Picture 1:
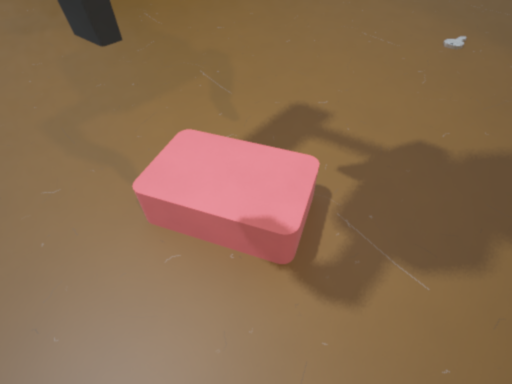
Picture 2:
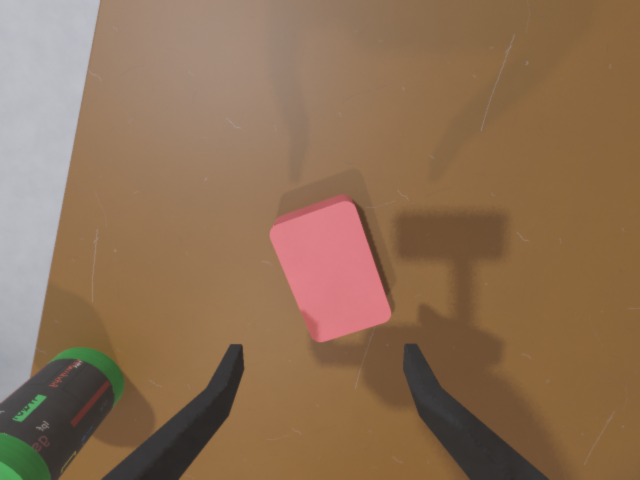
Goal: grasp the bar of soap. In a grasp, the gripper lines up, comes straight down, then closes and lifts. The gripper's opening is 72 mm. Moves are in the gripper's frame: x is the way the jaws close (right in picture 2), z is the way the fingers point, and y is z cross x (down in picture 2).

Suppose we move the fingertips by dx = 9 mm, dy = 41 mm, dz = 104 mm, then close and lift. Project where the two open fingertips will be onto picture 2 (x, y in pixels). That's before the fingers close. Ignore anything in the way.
(287, 323) and (383, 323)

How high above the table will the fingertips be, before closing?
6 mm

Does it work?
No

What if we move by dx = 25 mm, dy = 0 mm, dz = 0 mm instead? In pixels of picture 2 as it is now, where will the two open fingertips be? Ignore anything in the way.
(298, 357) and (459, 356)

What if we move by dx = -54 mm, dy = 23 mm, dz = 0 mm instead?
(132, 400) and (286, 399)
